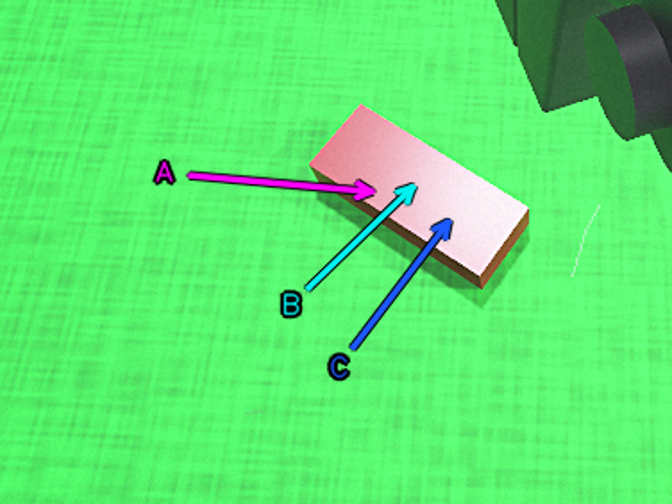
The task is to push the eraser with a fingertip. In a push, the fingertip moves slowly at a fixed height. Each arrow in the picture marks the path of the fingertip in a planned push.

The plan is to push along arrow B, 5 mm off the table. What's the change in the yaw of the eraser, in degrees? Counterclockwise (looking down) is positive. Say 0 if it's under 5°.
-36
